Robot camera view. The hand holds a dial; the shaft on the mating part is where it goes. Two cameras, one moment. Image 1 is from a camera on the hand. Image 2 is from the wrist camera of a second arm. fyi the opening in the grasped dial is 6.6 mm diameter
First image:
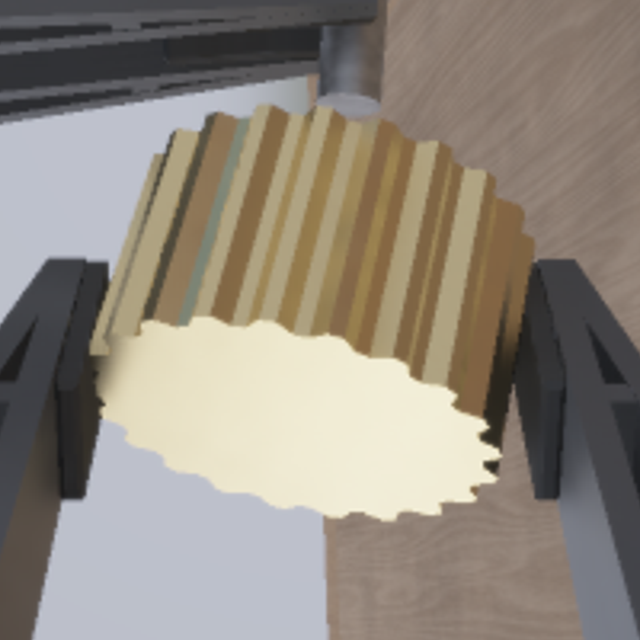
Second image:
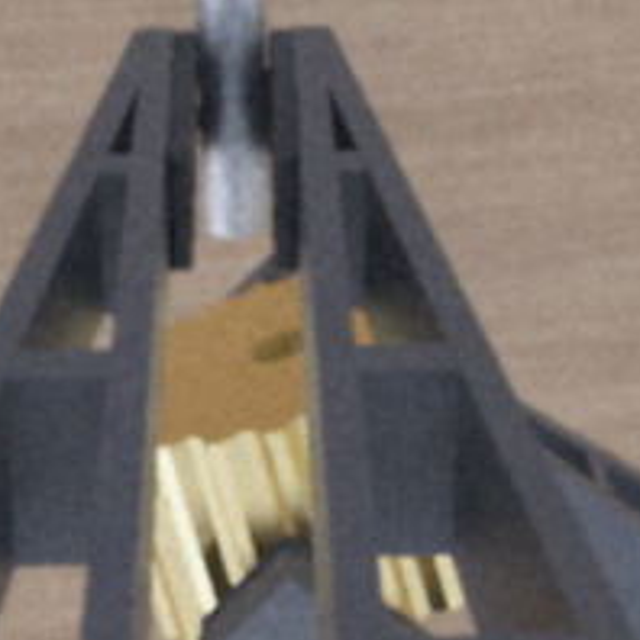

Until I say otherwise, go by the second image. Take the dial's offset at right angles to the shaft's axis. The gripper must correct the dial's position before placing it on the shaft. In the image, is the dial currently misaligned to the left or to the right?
To the right
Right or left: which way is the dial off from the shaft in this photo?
It's off to the right.
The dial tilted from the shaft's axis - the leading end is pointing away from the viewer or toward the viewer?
Away
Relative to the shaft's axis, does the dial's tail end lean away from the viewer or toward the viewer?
Toward
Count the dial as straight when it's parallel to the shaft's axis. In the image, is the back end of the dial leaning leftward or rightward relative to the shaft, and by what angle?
Rightward, 15°
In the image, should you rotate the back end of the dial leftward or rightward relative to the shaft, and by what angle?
Leftward, 15°
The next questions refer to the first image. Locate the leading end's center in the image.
[339, 222]
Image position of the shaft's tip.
[348, 105]
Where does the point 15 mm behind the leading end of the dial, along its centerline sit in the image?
[302, 370]
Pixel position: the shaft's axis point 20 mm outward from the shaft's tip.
[333, 312]
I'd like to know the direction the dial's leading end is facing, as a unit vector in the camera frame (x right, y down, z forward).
[0.20, -0.76, 0.61]
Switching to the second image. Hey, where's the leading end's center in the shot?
[281, 345]
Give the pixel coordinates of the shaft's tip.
[237, 221]
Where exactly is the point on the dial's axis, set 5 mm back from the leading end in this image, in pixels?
[296, 395]
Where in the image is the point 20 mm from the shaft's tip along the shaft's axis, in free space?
[244, 420]
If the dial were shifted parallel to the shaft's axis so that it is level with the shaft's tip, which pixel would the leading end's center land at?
[277, 219]
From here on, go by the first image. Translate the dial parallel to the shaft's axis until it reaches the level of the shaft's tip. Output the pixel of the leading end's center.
[349, 92]
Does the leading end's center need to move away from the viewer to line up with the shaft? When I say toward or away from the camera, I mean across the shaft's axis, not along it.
Yes
